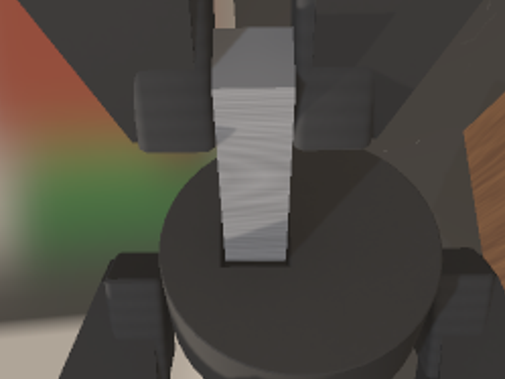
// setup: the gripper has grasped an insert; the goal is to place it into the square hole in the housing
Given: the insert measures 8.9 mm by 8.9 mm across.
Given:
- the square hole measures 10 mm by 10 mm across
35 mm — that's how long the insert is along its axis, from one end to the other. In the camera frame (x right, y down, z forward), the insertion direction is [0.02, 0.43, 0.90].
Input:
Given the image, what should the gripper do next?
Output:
It's lined up and straight, so slide it straight in.
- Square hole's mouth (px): (255, 236)
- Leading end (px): (255, 235)
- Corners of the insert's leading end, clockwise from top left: (225, 210), (284, 210), (285, 259), (225, 260)
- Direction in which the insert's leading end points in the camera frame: [0.02, 0.43, 0.90]
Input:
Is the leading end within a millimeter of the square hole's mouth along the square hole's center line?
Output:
Yes
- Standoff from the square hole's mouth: 0 mm
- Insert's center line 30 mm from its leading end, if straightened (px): (253, 87)
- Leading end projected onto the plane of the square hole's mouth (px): (255, 236)
